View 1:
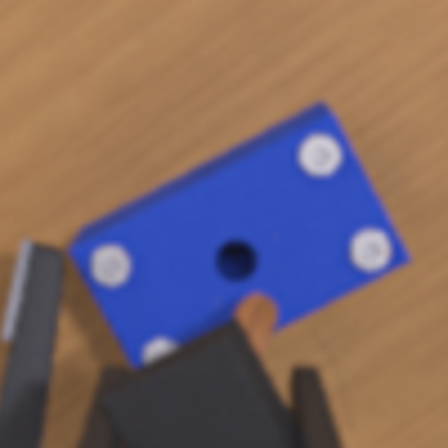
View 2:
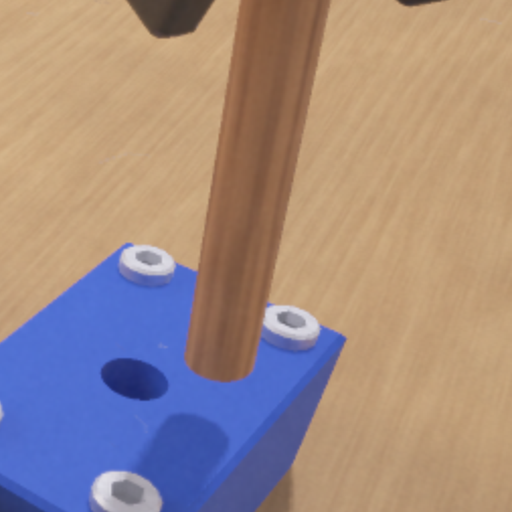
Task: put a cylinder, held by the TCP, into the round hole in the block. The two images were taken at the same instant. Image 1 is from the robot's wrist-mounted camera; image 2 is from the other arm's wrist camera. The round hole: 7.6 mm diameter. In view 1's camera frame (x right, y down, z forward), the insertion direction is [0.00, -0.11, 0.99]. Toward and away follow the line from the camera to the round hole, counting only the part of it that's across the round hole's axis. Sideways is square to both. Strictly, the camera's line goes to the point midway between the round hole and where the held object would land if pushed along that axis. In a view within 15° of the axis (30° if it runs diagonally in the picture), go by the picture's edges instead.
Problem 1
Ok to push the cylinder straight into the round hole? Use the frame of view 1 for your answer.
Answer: No. Tilt the cylinder's rear end 9 degrees right, pivoting on its tip. Shift the cylinder 3.4 mm left and 7.4 mm up in the image. Then slide it straight in.
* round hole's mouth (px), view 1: x=236, y=260
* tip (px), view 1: x=257, y=314
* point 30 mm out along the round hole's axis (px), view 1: x=240, y=302
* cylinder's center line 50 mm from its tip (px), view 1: x=210, y=406
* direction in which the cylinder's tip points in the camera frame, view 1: [0.16, -0.10, 0.98]
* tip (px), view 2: x=219, y=359
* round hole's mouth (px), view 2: x=134, y=378
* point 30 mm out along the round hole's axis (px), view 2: x=204, y=147
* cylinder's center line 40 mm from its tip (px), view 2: x=282, y=12
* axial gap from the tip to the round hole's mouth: 7.8 mm
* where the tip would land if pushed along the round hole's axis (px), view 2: x=199, y=414
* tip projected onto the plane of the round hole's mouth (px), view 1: x=256, y=303
